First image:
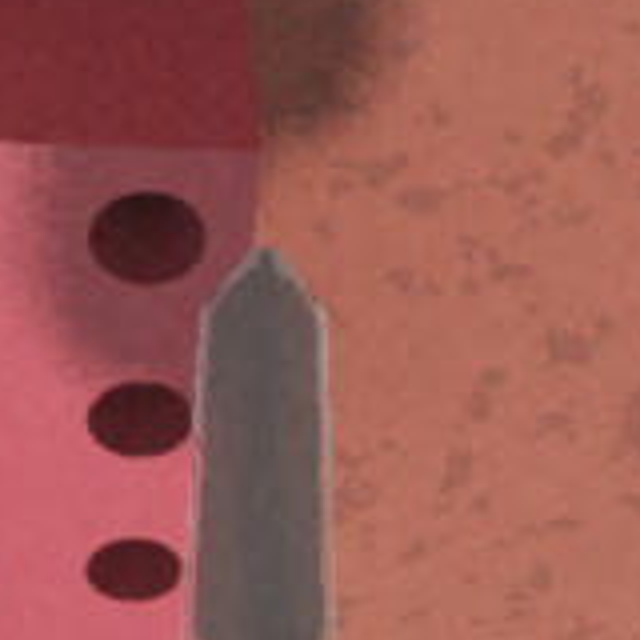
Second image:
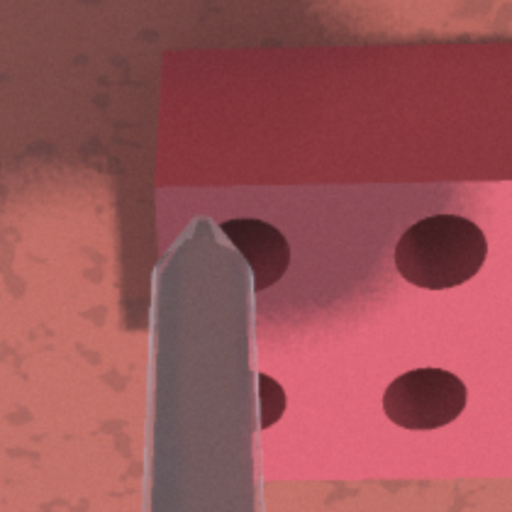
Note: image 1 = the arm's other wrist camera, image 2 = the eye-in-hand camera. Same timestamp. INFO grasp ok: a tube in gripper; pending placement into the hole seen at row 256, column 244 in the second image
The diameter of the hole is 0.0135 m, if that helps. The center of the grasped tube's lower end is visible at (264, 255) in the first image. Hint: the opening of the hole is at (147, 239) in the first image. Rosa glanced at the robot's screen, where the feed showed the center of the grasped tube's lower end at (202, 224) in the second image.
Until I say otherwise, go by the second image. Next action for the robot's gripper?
Swing the tube's tail end 4° toward the viewer, pivoting on its leading end. Move the tube 5.7 mm to the right and 12.4 mm away from the viewer. Then slide it straight in.
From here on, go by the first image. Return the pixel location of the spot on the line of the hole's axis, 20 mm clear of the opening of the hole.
(148, 355)
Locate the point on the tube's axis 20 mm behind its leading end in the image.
(262, 378)
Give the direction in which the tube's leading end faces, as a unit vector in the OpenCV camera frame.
[0.00, -0.66, 0.75]
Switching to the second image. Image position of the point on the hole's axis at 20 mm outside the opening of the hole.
(247, 343)
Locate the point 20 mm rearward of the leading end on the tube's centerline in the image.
(202, 325)
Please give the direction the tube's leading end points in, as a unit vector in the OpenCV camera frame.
[0.00, -0.66, 0.75]
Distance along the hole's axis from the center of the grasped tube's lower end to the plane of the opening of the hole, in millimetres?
9.8 mm
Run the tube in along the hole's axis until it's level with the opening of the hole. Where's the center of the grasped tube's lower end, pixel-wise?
(202, 185)
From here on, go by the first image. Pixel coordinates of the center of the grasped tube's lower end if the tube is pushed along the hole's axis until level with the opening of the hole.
(259, 201)
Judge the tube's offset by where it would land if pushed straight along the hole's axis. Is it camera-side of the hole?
Yes.
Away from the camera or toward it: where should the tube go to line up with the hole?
Away from it
